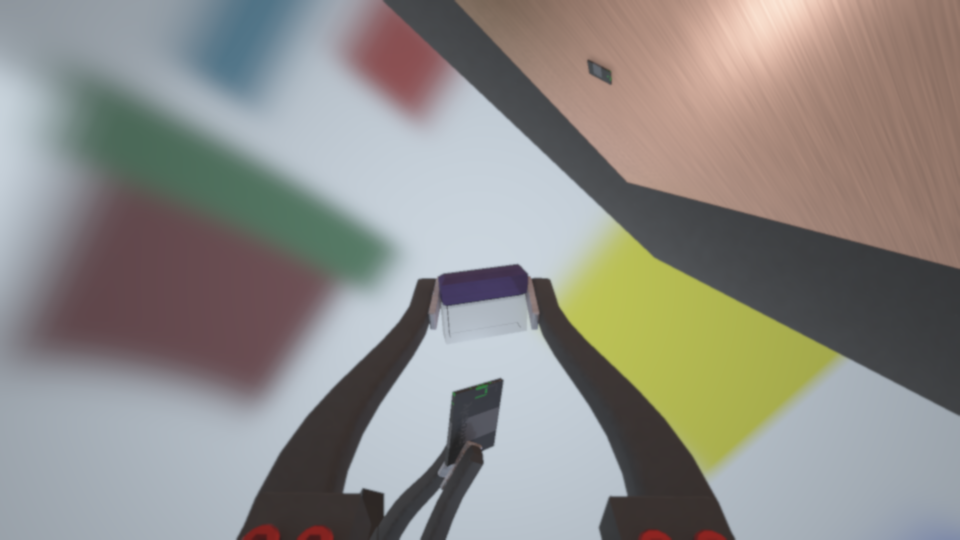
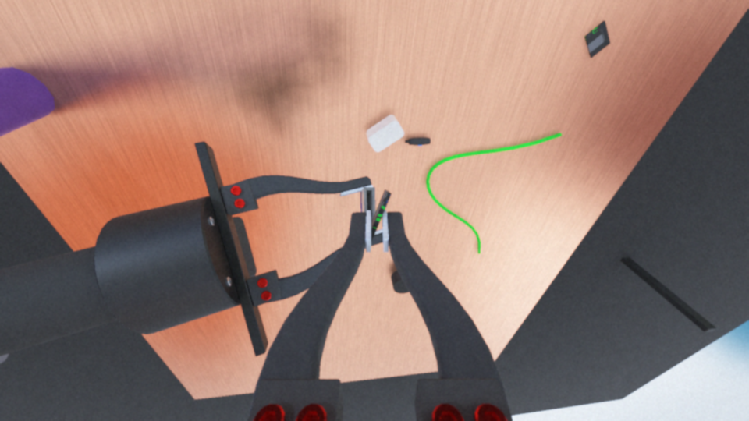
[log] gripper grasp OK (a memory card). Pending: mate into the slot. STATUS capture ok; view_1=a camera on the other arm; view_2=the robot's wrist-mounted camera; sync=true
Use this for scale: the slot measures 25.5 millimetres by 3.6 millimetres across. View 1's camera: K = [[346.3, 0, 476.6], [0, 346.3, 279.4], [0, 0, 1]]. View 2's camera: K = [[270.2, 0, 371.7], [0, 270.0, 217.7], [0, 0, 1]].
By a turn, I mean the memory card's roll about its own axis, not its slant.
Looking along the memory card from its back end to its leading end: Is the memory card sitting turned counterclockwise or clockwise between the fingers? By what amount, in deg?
23 degrees clockwise
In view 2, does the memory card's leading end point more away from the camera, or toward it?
away
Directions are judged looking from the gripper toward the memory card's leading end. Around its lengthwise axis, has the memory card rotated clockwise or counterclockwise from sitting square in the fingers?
clockwise
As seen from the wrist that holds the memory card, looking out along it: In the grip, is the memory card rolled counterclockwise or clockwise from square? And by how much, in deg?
23 degrees clockwise
